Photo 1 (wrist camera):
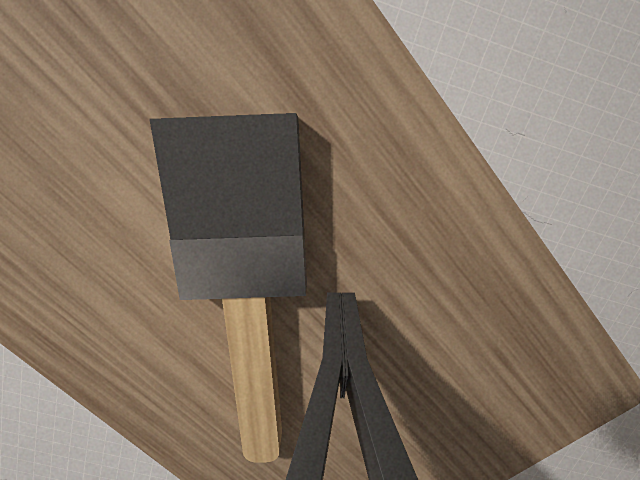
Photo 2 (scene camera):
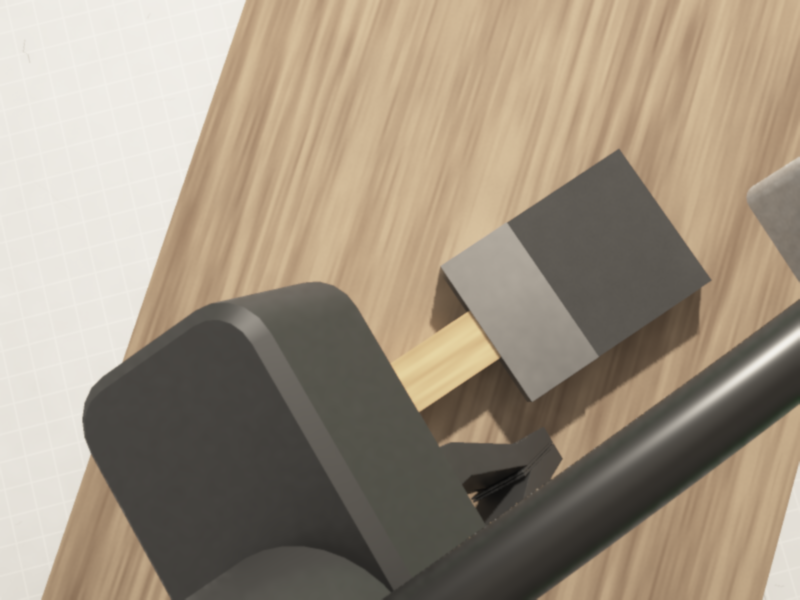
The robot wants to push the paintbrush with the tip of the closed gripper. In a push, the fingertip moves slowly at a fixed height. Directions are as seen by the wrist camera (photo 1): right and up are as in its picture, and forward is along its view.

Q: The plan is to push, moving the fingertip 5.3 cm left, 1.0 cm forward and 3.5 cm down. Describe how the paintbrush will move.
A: It slides, and turns clockwise by about 20° (seen from above).
